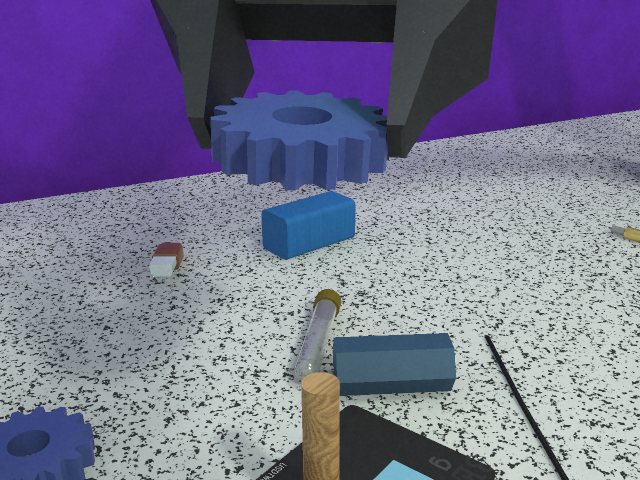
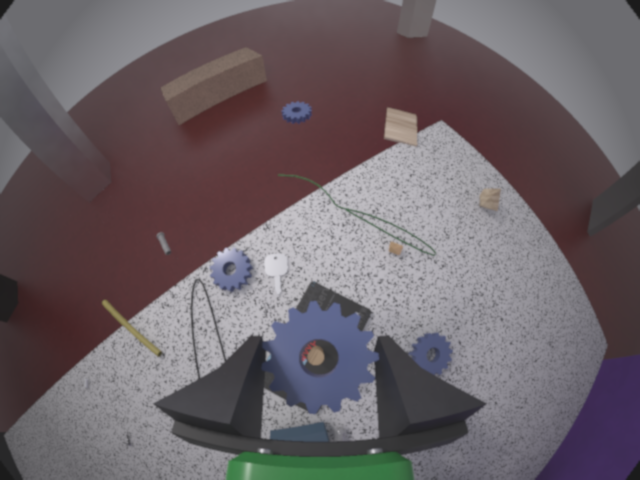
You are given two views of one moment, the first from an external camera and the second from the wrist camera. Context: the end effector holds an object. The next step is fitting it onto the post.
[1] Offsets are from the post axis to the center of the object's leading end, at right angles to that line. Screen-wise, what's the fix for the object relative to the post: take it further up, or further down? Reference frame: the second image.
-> Take it further down on the screen.
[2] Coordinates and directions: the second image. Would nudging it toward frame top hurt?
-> Yes
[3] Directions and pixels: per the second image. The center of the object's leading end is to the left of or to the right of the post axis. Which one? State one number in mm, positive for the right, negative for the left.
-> 3.7
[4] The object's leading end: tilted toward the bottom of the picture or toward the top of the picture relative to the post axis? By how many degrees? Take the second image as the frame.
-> down, 3.3°
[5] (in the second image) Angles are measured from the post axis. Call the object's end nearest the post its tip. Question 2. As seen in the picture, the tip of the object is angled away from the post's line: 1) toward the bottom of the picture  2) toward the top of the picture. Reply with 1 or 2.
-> 1
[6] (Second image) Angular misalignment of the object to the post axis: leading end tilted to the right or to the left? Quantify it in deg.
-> right, 3.2°
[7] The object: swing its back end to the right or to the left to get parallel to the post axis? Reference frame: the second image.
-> right
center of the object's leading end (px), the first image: (300, 156)
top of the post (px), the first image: (320, 383)
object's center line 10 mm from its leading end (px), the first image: (301, 123)
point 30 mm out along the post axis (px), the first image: (319, 307)
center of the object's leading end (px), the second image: (320, 357)
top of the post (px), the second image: (315, 357)
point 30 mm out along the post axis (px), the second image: (315, 361)
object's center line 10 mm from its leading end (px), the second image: (319, 358)
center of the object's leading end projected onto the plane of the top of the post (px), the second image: (320, 348)
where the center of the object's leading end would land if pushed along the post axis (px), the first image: (305, 394)
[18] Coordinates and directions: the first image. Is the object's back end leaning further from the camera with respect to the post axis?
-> no
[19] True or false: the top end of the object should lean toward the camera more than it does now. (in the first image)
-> False
